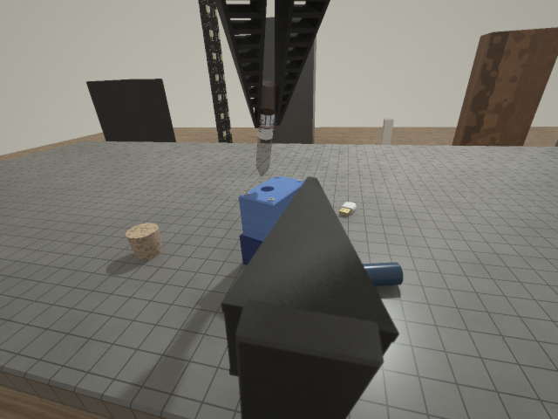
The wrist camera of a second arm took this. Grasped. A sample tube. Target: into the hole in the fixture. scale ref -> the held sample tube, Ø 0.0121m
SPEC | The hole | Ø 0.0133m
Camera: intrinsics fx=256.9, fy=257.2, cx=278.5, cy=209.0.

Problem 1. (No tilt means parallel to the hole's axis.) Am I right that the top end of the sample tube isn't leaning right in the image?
No
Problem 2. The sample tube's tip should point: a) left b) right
b
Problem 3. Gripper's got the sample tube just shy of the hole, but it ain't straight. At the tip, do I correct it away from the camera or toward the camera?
Toward
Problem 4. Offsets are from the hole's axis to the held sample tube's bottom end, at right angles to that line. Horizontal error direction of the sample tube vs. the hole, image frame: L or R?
L
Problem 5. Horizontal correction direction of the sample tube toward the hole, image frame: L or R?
R
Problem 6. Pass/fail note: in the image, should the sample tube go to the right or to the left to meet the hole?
To the right
